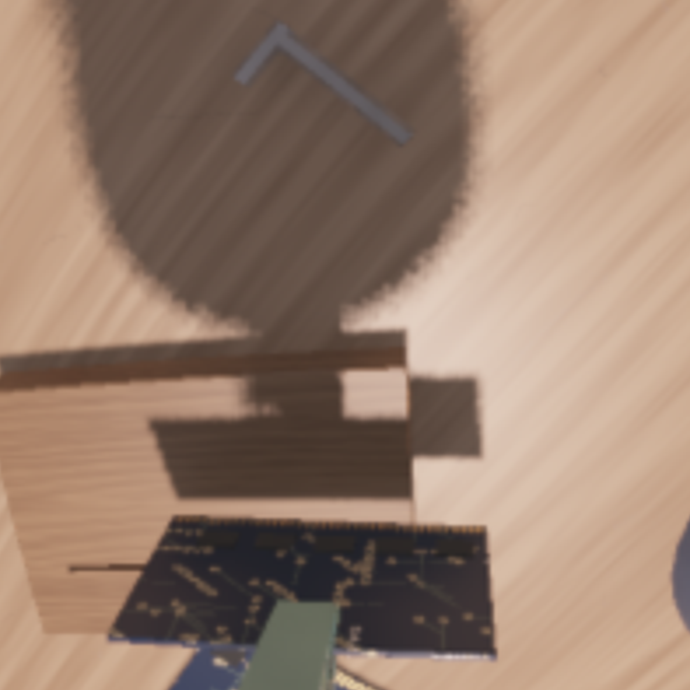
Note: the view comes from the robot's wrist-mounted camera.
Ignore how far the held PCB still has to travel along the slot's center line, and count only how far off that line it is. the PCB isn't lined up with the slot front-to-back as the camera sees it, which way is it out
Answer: forward, toward the camera

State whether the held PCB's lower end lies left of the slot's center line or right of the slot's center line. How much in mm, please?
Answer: Right, 28 mm

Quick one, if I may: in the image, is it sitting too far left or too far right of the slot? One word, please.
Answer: right

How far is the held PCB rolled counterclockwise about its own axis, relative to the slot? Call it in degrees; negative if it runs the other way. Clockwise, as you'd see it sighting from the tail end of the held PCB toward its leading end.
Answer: -3
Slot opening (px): (205, 565)
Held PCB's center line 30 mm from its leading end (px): (312, 584)
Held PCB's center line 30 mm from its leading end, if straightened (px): (318, 590)
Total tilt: 4°
